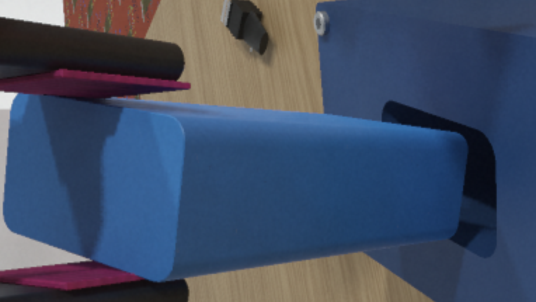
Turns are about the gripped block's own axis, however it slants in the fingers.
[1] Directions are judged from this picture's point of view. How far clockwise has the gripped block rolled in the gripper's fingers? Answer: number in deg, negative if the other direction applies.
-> 10
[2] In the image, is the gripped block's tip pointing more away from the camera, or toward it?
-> away
